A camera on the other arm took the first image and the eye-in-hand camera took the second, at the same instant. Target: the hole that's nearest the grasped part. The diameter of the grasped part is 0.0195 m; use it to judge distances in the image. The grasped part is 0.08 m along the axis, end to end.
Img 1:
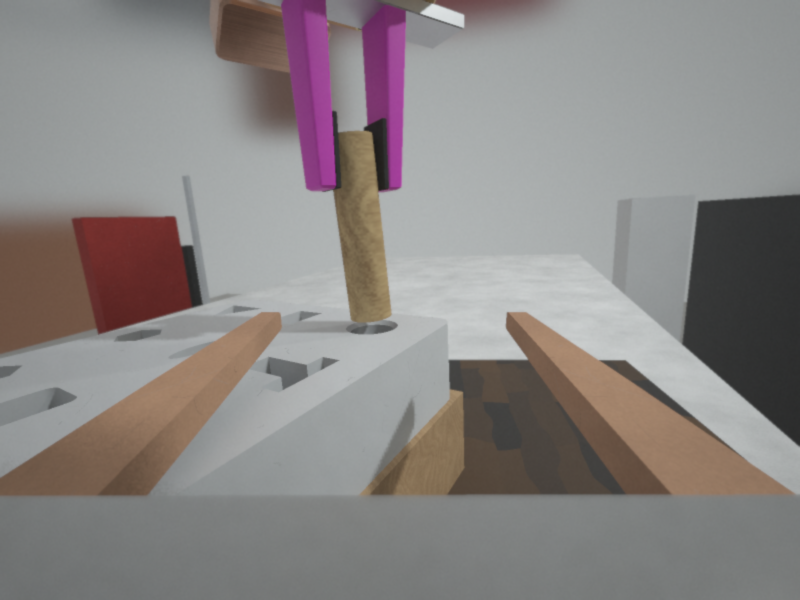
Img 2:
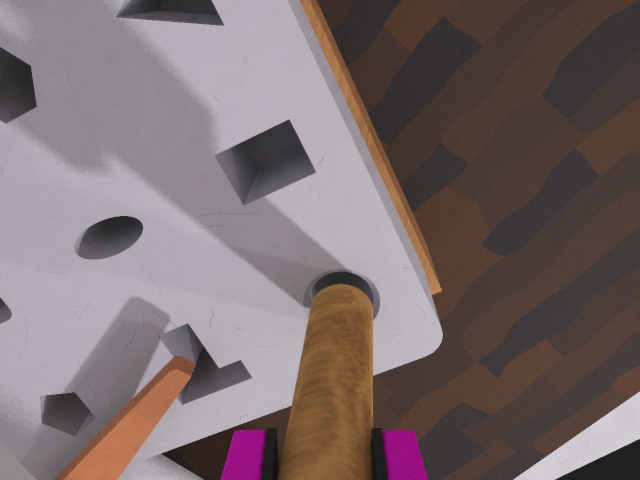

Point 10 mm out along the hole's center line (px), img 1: (370, 306)
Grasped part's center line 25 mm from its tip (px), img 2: (336, 361)
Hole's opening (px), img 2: (341, 302)
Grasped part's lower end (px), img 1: (371, 316)
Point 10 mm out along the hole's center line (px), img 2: (341, 320)
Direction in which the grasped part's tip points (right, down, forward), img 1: [0.10, 0.97, 0.24]
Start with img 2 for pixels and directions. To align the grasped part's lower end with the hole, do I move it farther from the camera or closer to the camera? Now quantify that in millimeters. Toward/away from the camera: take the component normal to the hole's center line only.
0 mm
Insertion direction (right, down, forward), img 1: [0.05, 0.98, 0.21]
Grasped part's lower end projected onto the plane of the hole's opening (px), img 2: (341, 302)
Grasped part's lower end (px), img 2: (341, 311)
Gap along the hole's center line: 5 mm
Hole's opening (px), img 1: (372, 326)
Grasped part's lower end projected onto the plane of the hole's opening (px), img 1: (372, 326)
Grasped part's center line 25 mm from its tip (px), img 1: (364, 263)
